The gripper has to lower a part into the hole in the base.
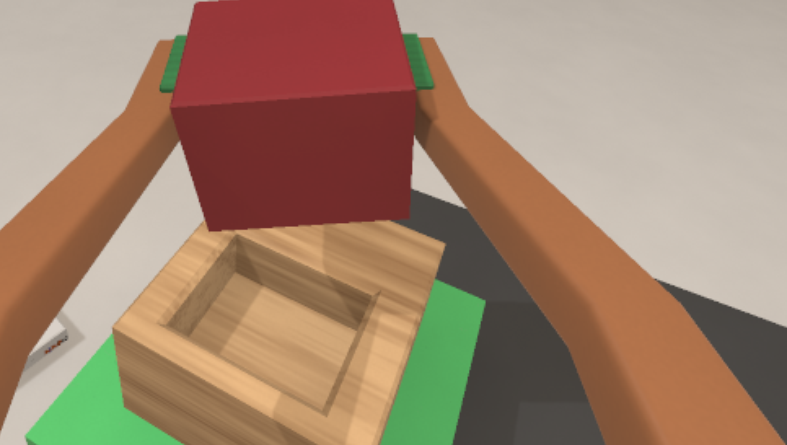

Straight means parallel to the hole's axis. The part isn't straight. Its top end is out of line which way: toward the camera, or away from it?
toward
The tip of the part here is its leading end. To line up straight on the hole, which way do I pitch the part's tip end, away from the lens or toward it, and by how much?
Toward the lens, 8°
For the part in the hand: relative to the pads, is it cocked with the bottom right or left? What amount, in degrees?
right, 5°
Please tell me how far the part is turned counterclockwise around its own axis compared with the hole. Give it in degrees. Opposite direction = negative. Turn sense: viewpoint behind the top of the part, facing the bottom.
+27
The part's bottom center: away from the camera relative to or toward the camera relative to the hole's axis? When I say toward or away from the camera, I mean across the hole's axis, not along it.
away
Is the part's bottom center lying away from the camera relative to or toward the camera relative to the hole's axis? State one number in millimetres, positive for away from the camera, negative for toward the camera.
+9.5
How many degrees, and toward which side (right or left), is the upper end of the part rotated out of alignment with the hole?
9° to the left
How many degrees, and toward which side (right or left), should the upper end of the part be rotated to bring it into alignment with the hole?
9° to the right
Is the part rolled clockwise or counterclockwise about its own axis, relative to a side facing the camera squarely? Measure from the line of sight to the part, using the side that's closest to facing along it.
clockwise
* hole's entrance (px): [273, 305]
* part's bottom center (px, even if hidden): [306, 167]
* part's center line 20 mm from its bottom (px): [300, 113]
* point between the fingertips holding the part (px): [296, 55]
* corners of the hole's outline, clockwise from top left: [236, 229], [373, 291], [323, 406], [165, 320]
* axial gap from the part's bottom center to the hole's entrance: 47.0 mm
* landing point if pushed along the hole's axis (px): [293, 280]
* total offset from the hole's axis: 10.8 mm
